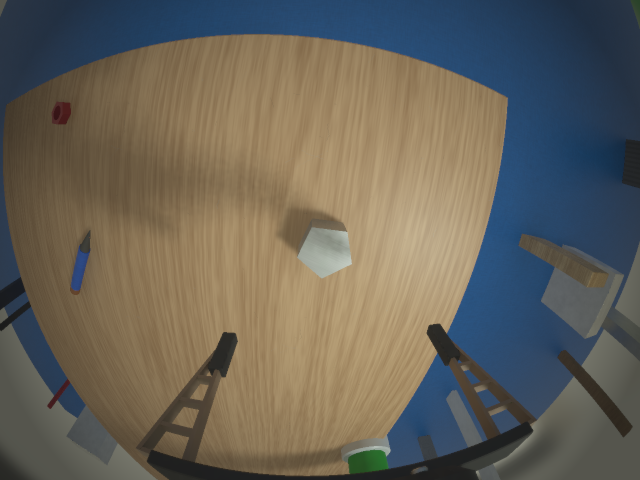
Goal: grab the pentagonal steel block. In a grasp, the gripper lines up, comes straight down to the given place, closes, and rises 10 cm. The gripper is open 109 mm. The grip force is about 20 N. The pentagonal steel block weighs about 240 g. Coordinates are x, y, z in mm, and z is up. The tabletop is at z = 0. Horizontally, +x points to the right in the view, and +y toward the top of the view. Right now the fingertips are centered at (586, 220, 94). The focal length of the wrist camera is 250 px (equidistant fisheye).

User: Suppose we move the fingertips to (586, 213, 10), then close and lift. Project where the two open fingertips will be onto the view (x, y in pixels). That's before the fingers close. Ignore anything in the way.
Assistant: (262, 278) and (388, 275)

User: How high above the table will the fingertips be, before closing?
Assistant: 10 mm

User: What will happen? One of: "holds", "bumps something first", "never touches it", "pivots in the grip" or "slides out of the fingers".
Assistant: never touches it

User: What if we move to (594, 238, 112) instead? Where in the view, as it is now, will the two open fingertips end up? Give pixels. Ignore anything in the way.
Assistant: (237, 333) and (461, 320)

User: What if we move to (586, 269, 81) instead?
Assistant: (229, 247) and (433, 242)

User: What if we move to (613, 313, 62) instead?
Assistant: (282, 157) and (464, 164)

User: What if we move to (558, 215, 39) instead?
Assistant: (221, 293) and (363, 291)

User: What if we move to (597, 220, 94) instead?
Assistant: (255, 338) and (442, 327)

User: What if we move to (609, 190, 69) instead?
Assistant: (284, 347) and (432, 336)

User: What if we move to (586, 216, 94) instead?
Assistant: (238, 341) and (425, 333)

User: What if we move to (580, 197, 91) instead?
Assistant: (236, 360) and (409, 354)
